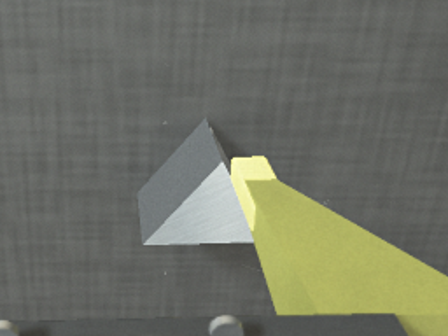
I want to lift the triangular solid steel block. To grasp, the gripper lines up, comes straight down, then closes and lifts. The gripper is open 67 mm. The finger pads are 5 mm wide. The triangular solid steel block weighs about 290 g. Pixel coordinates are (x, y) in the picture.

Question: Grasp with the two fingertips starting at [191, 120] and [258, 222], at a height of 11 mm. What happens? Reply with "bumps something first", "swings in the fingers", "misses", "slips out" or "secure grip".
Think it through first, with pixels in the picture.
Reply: Way in: clear.
The fingers overlap it by 22 mm from their tips.
Width at the pads: 45 mm
Once gripped, the pads press on it head-on.
Weight: about 290 g
Center of mass: [202, 190], 16 mm horizontally from the middle of where it's gripped
The pads can hold that.
Answer: secure grip
